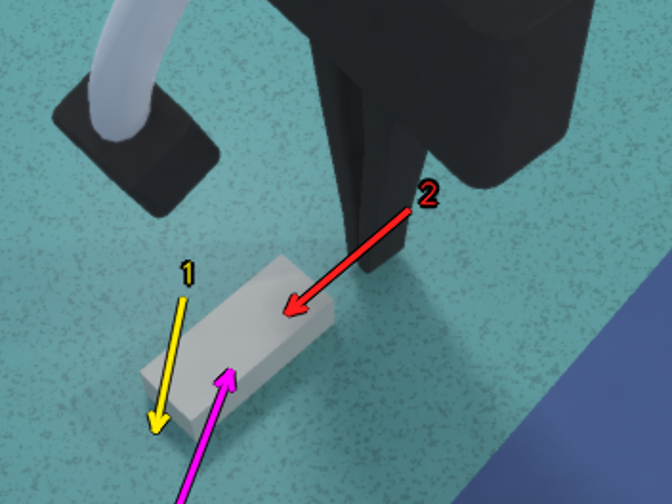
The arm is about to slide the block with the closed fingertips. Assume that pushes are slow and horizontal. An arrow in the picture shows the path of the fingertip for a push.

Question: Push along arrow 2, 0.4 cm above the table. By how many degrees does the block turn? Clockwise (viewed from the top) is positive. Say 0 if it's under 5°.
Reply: 0
